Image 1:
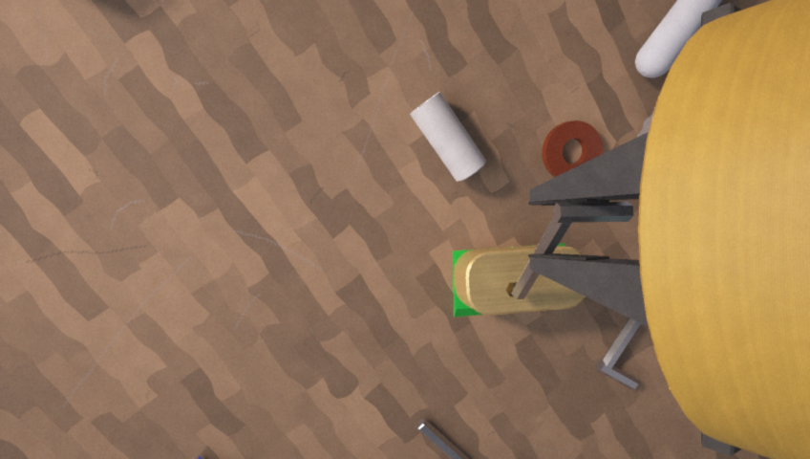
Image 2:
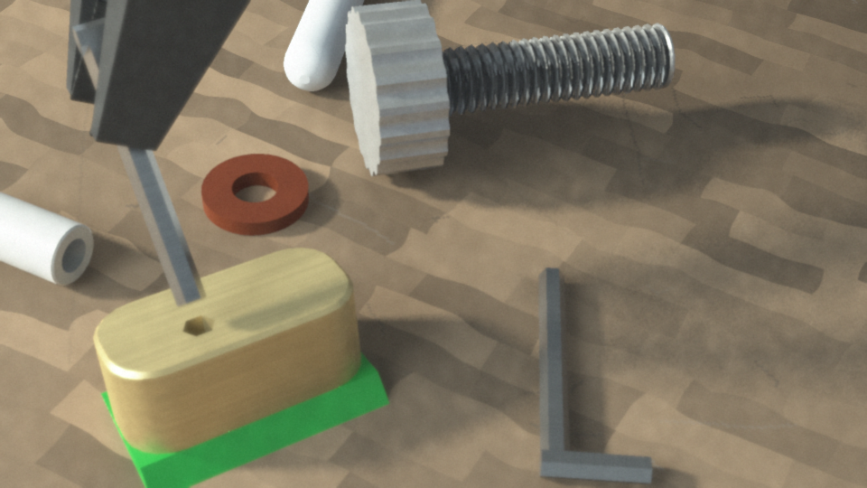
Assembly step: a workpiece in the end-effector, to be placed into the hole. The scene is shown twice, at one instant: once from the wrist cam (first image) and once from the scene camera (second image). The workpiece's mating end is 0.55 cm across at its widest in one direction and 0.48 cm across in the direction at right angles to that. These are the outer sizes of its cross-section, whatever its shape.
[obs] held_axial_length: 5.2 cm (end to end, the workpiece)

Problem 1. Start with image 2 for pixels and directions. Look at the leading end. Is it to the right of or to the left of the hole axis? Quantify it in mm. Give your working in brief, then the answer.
Leading end at (192, 302), hole at (198, 325)
Gap along the axis ≈ 5.8 mm
Pushed straight in, it lands at (197, 328)
Its miss has a component of 1.4 px to the left
Scale that way ≈ 5.65 px/mm
Offset = 1.4 / 5.65 = 0.2 mm
=> Left, 0.2 mm
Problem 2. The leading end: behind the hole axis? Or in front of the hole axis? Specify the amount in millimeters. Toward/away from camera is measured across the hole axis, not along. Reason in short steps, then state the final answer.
Image 2: leading end at (192, 302), hole at (198, 325)
Image 1: leading end at (518, 293), hole at (513, 289)
Let g be the gap along the axis, d the offset away from image 2's camera, and s the offset to the right in image 2
s ≈ -0.2 mm
In image 2 it looks 4.2 mm out along the axis: 0.8 g + 0.6 d = 4.2
In image 1 it looks 0.7 mm across the axis (down is positive): -0.99 d - 0.16 s = 0.7
Solving: g = 5.8 mm, d = -0.7 mm
=> In front, 0.7 mm
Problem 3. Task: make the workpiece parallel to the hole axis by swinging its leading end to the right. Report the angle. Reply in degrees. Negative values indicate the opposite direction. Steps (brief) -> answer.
Leading end at (192, 302)
50 mm back along its center line: (92, 35)
If it were straight, that would be at (139, 45)
The difference has a component of 47.6 px to the left
At about 6.23 px/mm, that's 47.6 / 6.23 = 7.6 mm
Its tail end leans asin(7.6 / 50) = 9° that way, so its leading end points to the right
=> -9
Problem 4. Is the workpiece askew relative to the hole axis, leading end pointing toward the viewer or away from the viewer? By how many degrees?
Toward, 33°
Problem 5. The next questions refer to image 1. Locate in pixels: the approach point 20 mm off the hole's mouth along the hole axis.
(536, 297)
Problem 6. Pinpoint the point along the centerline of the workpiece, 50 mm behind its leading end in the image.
(567, 211)
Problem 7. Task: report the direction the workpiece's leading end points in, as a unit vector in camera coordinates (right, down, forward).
[-0.06, 0.56, 0.83]
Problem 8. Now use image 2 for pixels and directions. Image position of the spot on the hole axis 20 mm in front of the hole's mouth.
(180, 234)
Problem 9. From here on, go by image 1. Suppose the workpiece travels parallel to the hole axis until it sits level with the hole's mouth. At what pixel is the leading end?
(512, 291)
